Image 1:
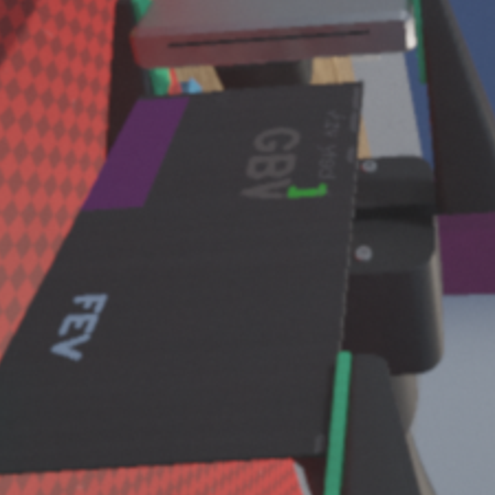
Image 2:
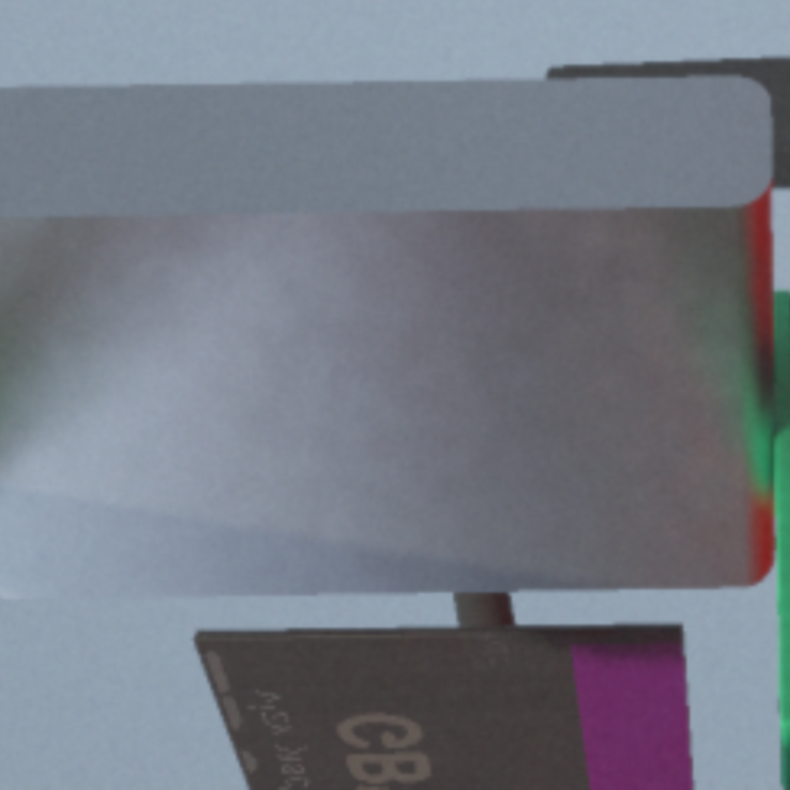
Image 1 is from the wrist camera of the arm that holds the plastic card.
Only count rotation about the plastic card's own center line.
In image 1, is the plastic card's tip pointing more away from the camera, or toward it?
Away
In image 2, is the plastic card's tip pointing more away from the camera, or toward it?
Toward
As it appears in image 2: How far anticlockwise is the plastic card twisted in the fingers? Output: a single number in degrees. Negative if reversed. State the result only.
-5
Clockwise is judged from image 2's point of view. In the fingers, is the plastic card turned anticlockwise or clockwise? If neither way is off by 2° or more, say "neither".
Clockwise
